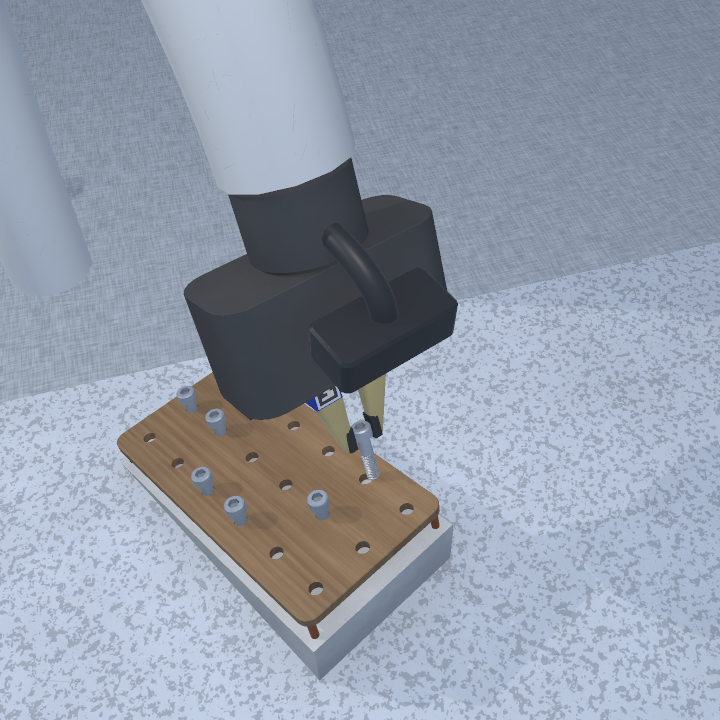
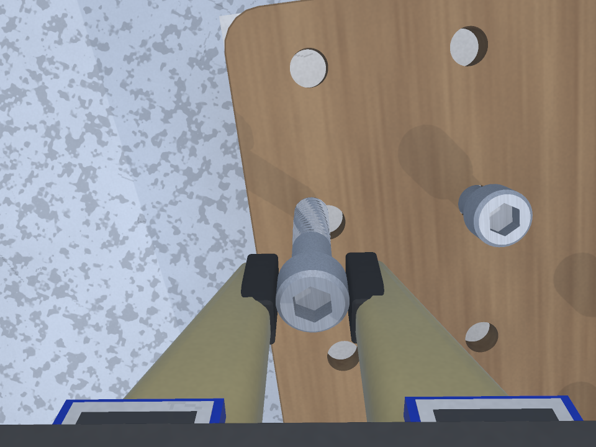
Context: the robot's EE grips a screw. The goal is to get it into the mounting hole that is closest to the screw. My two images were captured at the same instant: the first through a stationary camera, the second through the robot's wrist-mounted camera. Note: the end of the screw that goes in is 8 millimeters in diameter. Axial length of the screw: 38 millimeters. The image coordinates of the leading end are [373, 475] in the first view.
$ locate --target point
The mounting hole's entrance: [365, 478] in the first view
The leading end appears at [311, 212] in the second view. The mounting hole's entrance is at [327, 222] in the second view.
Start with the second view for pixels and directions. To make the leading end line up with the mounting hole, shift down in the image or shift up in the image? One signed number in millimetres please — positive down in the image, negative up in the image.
3.1
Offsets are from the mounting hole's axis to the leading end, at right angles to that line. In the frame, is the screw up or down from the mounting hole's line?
It's up from the line in the frame.
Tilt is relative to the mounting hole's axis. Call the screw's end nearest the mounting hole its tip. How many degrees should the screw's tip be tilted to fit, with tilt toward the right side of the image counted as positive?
-3°
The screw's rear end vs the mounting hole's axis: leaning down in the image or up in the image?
Down
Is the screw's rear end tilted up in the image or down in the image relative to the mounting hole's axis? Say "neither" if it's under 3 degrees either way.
Down
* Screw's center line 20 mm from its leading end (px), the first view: [366, 450]
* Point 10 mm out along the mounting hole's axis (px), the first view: [363, 468]
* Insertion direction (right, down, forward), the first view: [0.16, 0.73, 0.66]
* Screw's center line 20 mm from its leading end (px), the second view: [311, 253]
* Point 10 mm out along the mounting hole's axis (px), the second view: [331, 234]
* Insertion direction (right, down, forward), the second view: [-0.04, -0.26, 0.97]
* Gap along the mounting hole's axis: 2.1 mm
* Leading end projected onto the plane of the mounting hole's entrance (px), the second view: [310, 210]
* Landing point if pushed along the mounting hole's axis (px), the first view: [374, 477]
